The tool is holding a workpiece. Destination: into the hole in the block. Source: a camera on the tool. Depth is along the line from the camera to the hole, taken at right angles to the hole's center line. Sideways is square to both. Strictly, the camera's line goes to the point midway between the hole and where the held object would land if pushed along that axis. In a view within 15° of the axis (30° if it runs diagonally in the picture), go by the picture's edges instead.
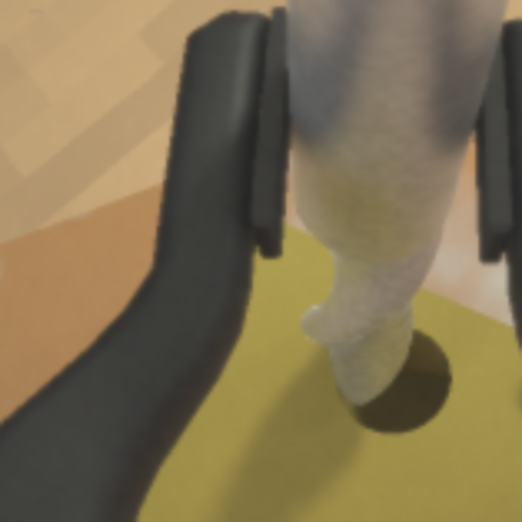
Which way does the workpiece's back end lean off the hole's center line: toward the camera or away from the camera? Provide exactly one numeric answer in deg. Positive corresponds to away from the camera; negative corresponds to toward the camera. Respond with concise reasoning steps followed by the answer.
Leading end at (353, 357)
50 mm back along its center line: (374, 174)
If it were straight, that would be at (227, 168)
The difference has a component of 72.1 px toward the camera
At about 11.64 px/mm, that's 72.1 / 11.64 = 6.2 mm
Its back end leans asin(6.2 / 50) = 7° that way, so its leading end points away from the camera
=> -7
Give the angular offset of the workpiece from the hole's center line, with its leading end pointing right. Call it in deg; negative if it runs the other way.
-10
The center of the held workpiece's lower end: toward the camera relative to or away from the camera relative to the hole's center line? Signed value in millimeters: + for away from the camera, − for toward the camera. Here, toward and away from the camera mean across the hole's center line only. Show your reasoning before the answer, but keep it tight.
Leading end at (353, 357), hole at (393, 379)
Gap along the axis ≈ 2.4 mm
Pushed straight in, it lands at (357, 363)
Its miss has a component of 33.2 px away from the camera
Scale that way ≈ 7.78 px/mm
Offset = 33.2 / 7.78 = 4.3 mm
=> 4.3
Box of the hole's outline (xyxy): [337, 326, 451, 433]
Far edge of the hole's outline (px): (364, 335)
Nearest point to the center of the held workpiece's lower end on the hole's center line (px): (390, 374)
